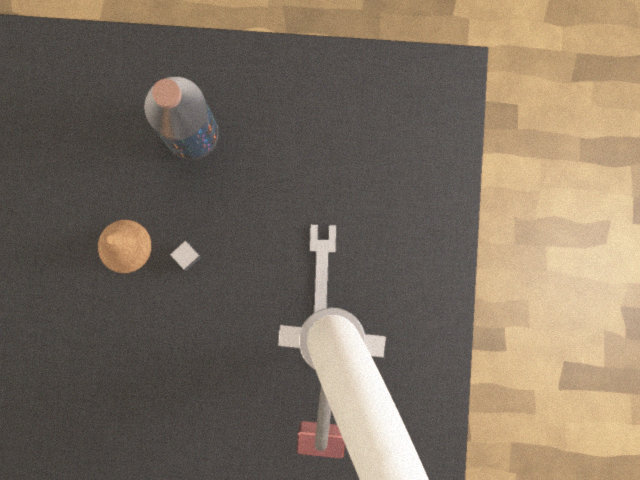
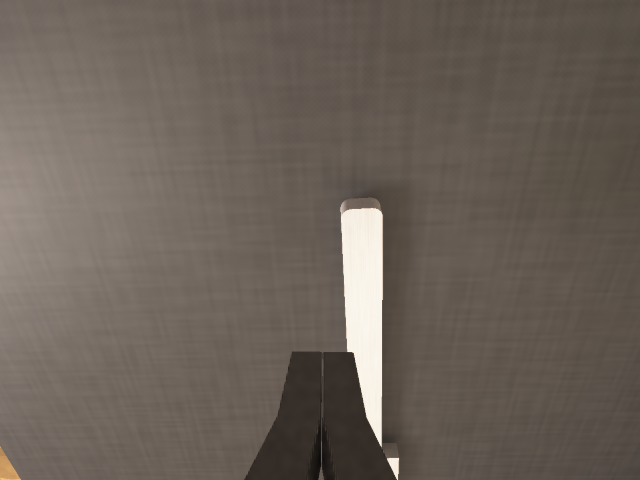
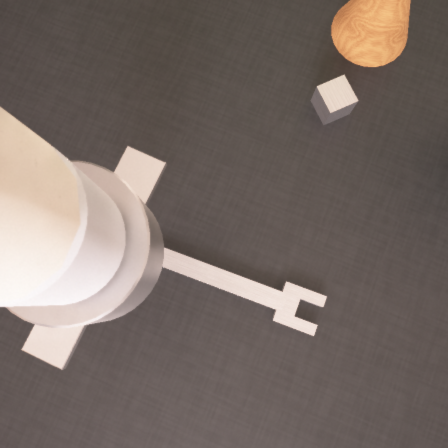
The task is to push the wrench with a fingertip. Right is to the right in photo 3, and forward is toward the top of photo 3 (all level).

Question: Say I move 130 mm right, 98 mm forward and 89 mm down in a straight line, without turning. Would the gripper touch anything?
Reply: Yes.
